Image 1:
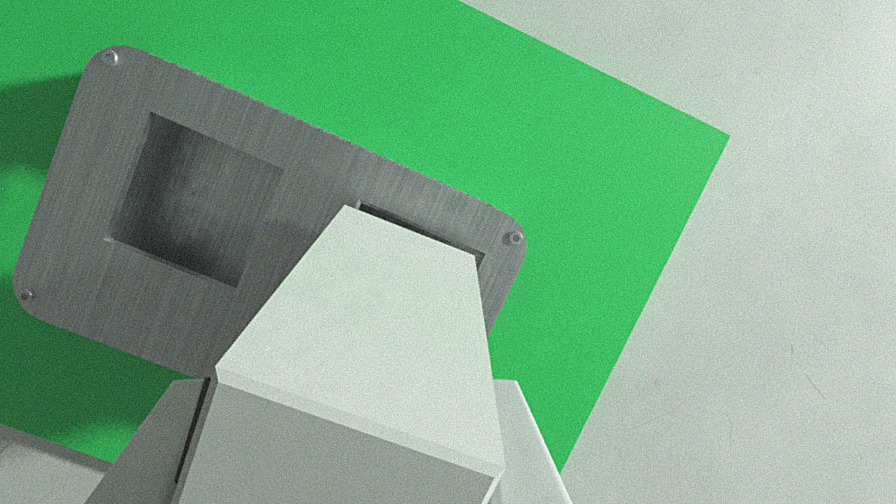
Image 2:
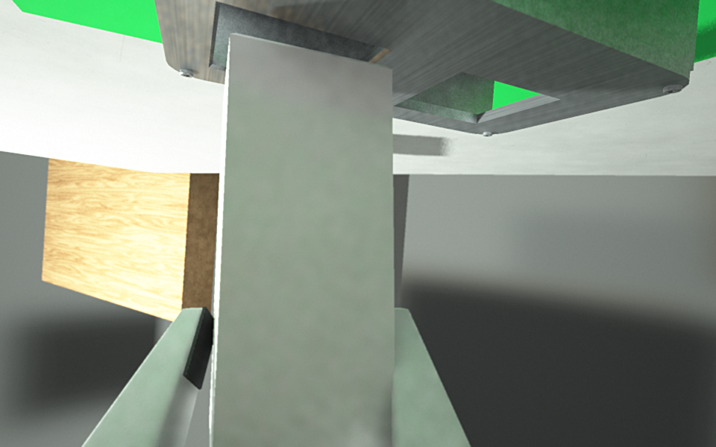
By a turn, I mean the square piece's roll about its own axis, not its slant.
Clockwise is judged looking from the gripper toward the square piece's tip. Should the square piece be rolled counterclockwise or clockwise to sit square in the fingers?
counterclockwise
